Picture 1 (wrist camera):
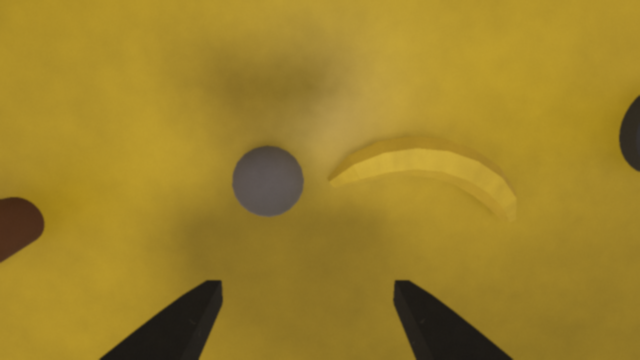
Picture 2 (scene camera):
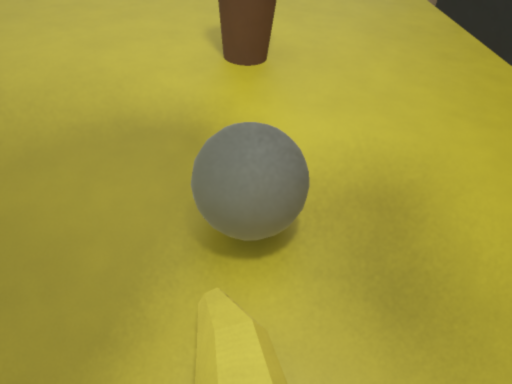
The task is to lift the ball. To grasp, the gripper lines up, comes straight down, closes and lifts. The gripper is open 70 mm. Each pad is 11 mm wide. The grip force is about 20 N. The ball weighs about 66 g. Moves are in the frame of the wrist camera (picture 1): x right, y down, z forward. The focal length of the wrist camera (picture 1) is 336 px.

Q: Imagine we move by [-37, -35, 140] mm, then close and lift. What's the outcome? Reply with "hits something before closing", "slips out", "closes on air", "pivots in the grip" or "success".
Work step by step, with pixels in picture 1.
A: Open fingertips: [227, 192] and [312, 193]
Their height above the table: 37 mm
Way in: clear.
The fingers overlap it by 22 mm from their tips.
Width at the pads: 55 mm
Once gripped, the pads press on it about 15° from head-on.
Weight: about 66 g
Center of mass: [268, 181], 8 mm horizontally from the middle of where it's gripped
The pads can hold that.
Answer: success

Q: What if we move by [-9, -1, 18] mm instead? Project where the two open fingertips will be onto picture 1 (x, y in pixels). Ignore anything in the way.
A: [214, 275] and [366, 275]

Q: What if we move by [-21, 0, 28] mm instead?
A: [195, 272] and [338, 272]

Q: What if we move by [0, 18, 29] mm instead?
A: [239, 308] and [380, 307]

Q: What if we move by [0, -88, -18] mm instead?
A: [207, 58] and [404, 62]

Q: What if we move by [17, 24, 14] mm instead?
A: [269, 334] and [424, 334]

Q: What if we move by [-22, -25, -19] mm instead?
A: [143, 238] and [344, 239]

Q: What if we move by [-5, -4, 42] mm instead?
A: [236, 256] and [367, 257]
